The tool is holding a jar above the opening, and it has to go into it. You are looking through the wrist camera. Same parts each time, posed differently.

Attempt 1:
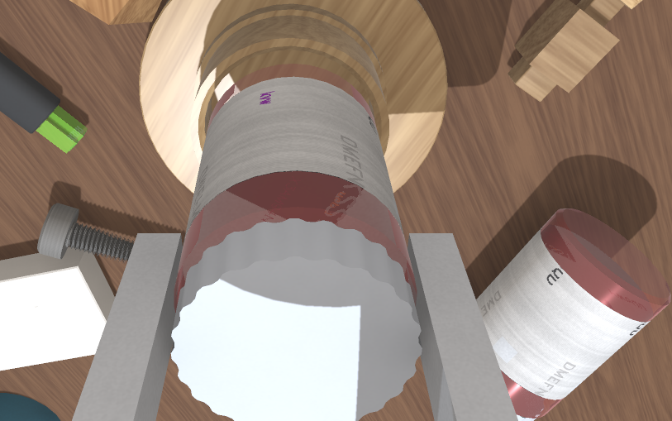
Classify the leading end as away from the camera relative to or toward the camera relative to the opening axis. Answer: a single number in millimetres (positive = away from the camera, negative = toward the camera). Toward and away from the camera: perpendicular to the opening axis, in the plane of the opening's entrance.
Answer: -3.9
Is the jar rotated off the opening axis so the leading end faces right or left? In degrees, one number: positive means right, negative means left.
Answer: -1
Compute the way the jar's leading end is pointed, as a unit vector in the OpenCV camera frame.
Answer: [-0.01, -0.54, 0.84]

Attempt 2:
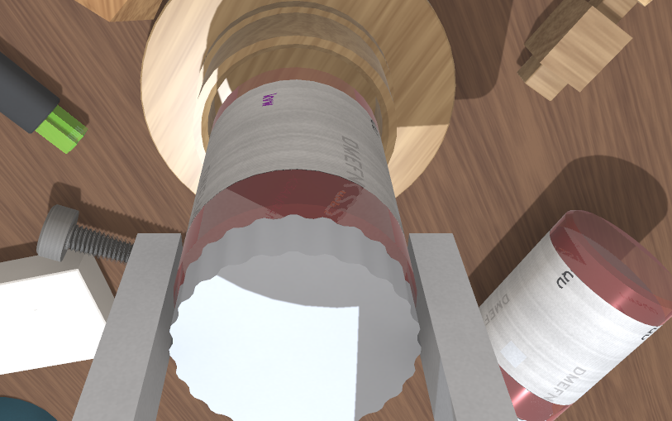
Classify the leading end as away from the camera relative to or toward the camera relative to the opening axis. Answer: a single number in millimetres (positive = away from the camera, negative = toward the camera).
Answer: 0.0
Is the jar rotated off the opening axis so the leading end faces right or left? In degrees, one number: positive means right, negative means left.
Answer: 0
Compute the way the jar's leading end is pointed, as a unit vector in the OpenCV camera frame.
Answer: [0.00, -0.52, 0.86]

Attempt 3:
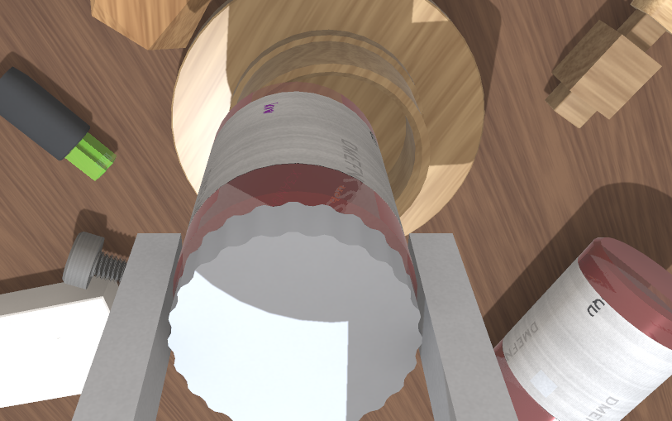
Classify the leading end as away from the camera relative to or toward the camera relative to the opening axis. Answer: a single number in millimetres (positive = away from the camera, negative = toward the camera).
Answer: -2.9
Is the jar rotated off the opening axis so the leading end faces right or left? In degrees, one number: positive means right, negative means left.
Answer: 0
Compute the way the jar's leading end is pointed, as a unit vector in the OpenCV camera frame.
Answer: [0.00, -0.43, 0.90]

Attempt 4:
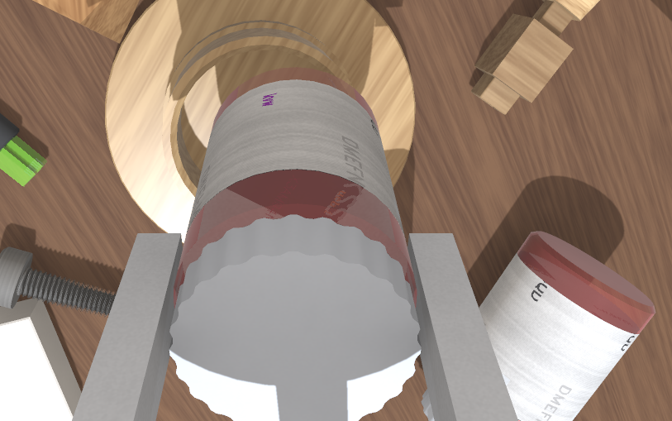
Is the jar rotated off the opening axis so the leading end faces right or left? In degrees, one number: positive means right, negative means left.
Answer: +8
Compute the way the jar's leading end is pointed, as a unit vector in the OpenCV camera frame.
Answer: [0.00, -0.52, 0.86]

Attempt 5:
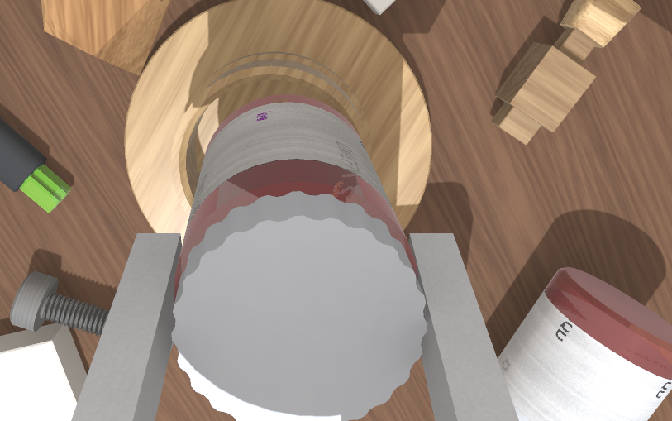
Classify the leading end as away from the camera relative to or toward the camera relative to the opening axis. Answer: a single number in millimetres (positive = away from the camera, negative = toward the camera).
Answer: +0.3
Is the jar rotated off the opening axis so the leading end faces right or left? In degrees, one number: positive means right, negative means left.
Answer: -4
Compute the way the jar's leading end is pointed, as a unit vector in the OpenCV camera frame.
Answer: [-0.05, -0.36, 0.93]

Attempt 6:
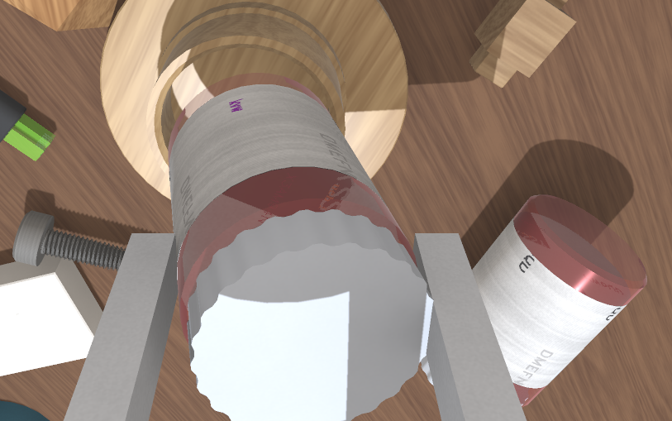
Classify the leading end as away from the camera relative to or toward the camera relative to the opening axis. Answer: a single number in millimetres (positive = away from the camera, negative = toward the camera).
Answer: -0.6
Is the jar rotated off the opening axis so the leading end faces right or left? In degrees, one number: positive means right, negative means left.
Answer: -11
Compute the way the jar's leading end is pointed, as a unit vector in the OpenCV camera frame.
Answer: [-0.20, -0.48, 0.85]

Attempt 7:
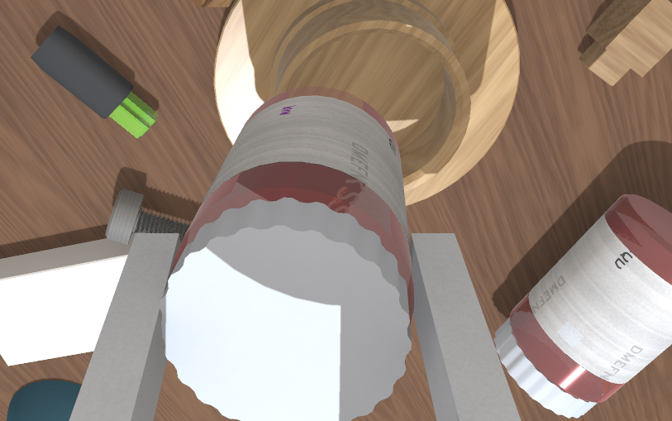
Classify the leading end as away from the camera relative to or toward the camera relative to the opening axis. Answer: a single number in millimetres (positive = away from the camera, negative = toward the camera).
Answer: +5.9
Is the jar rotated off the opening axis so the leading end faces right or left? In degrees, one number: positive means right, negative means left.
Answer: +5
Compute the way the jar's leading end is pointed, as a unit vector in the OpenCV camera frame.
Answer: [0.11, -0.41, 0.91]

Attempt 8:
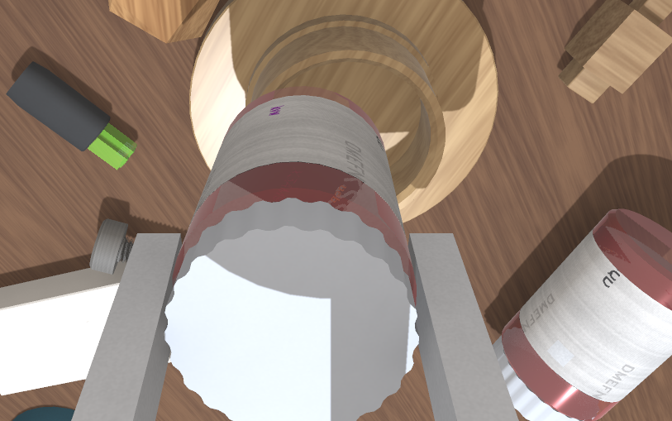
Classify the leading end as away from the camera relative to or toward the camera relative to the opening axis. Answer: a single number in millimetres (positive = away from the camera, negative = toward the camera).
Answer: +0.3
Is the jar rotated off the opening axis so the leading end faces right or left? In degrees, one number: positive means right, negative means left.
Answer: +2
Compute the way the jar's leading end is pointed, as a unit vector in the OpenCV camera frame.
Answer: [0.04, -0.41, 0.91]
